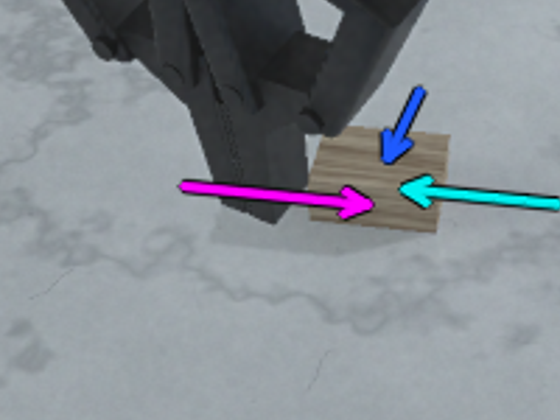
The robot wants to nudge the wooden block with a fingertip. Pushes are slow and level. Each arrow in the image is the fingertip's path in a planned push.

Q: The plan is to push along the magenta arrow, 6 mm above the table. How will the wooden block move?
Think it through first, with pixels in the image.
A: The push goes from [184, 186] to [366, 204].
In the image, it goes mostly right.
The center of mass is at [380, 177].
The push's line passes below the center of mass.
Pushing right, below the center of mass, turns it counterclockwise.
Answer: It slides, and turns counterclockwise by about 45° (seen from above).
